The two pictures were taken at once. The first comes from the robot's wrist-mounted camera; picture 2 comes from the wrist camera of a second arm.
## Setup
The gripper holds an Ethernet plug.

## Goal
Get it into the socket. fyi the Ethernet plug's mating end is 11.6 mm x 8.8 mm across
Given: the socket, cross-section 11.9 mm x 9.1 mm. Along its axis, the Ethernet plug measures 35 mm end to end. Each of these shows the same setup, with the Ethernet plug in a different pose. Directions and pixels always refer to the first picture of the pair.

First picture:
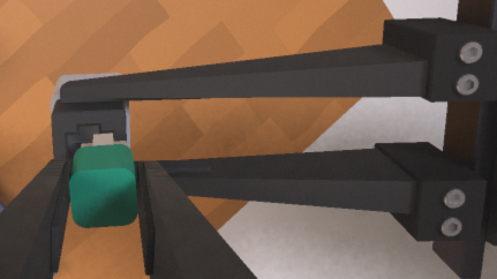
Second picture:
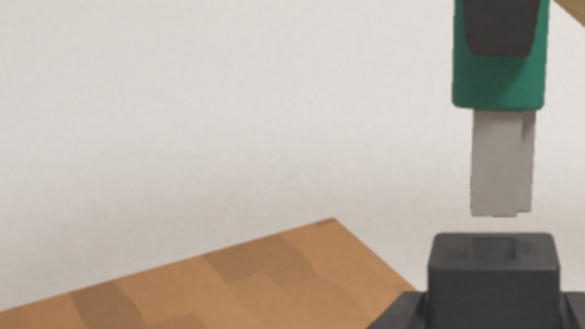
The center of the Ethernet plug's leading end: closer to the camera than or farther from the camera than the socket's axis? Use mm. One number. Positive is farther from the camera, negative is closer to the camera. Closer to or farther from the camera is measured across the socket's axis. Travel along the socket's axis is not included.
-0.1
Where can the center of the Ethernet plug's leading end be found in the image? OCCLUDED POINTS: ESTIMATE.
[104, 154]
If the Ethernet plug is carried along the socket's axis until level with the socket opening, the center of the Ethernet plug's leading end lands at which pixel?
[104, 146]
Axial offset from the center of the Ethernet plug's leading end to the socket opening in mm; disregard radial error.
7.3 mm

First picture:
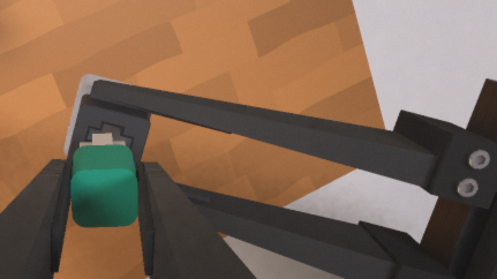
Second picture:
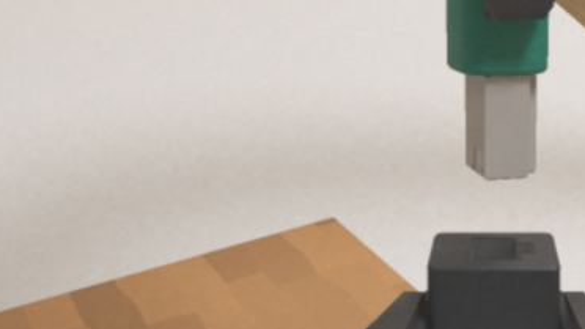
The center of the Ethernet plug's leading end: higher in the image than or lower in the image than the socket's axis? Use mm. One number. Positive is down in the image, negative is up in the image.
-0.7
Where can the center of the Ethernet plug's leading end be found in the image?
[102, 153]
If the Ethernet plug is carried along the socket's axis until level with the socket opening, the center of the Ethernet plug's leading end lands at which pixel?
[102, 142]
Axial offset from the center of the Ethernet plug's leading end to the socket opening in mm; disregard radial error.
11.6 mm

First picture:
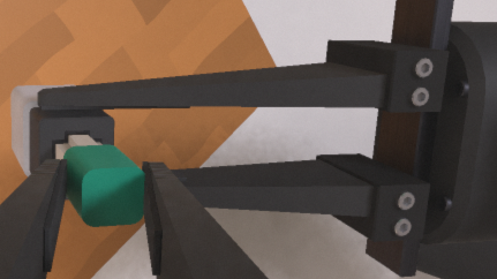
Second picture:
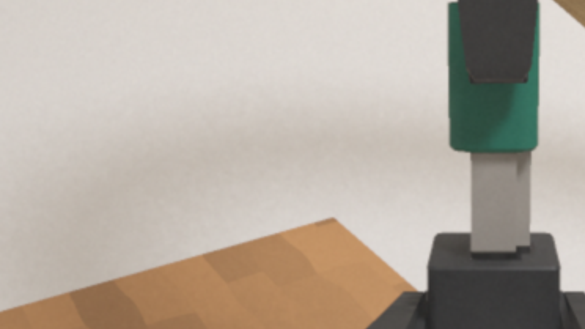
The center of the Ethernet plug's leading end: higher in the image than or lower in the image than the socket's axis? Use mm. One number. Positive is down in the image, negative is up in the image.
0.0
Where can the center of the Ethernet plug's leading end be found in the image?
[77, 155]
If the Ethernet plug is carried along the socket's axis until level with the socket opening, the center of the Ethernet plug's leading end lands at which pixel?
[77, 154]
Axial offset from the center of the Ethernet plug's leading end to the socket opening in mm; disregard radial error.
0.9 mm

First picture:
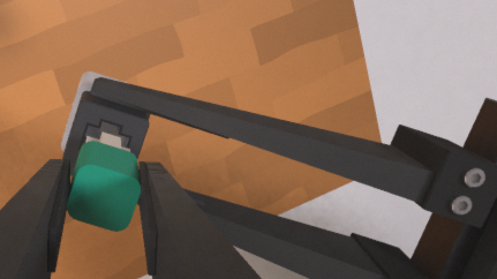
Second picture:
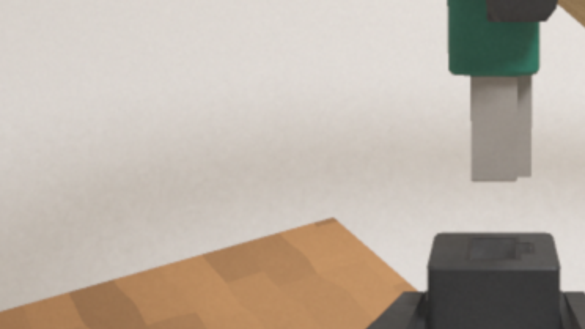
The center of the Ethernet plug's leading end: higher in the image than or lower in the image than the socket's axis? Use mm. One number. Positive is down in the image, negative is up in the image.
0.0
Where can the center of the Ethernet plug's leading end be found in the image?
[104, 154]
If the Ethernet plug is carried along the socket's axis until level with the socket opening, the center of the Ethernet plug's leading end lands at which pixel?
[105, 143]
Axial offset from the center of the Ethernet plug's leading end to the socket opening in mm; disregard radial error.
11.5 mm
